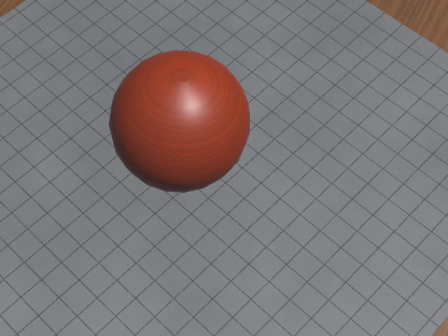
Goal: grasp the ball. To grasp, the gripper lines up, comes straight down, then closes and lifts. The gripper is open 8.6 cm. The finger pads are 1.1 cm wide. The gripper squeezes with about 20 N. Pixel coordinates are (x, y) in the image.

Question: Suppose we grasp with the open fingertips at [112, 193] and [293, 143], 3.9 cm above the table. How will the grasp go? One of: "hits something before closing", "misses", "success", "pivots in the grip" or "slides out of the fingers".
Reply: slides out of the fingers
